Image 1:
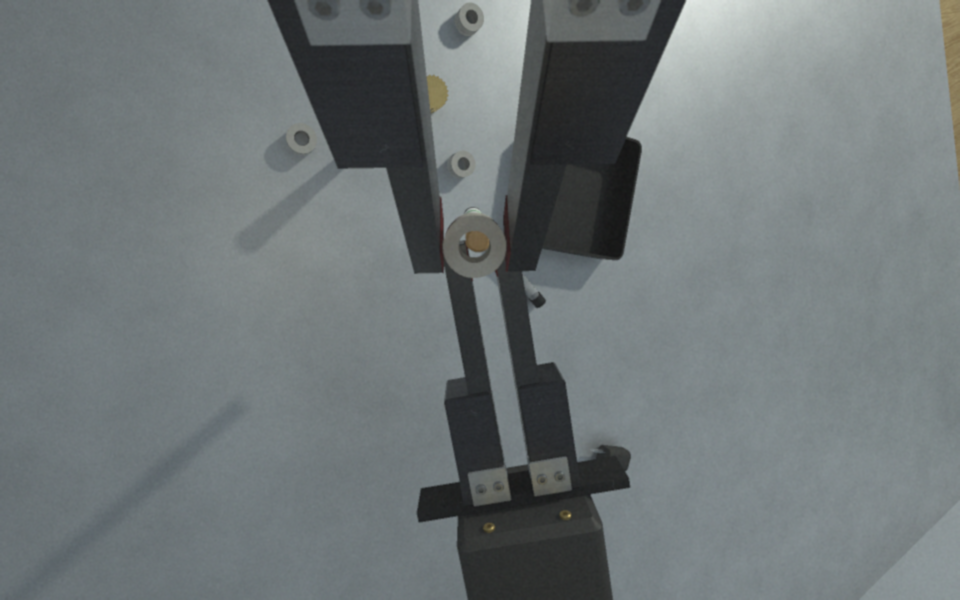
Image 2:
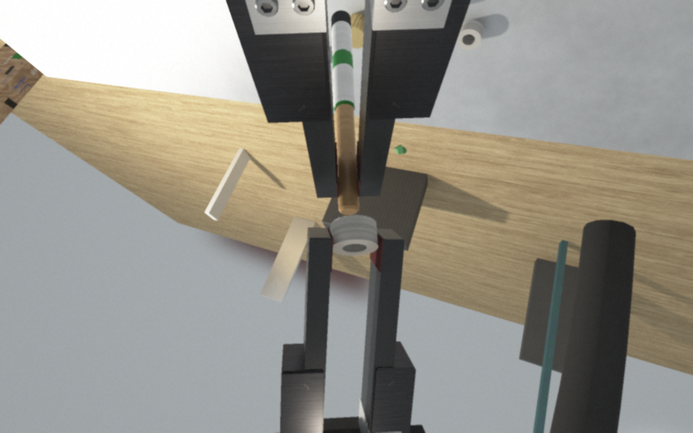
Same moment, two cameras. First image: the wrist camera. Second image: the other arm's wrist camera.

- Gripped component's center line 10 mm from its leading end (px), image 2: (354, 243)
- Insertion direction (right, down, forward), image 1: [-0.02, -0.23, 0.97]
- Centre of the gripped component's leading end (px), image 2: (353, 224)

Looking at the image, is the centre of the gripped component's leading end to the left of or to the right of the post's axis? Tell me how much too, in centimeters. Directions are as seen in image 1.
0.19 cm left
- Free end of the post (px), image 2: (349, 211)
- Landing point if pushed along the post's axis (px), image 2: (352, 211)
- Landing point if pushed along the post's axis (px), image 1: (473, 240)
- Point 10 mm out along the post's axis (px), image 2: (349, 230)
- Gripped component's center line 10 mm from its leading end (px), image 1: (474, 246)
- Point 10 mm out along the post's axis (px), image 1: (479, 242)
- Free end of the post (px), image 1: (478, 239)
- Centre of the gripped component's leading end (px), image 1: (473, 242)

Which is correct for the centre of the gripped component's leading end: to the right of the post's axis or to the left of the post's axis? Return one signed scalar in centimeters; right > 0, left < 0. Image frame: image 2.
0.19

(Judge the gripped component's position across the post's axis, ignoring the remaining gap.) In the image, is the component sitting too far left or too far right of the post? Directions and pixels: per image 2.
Right
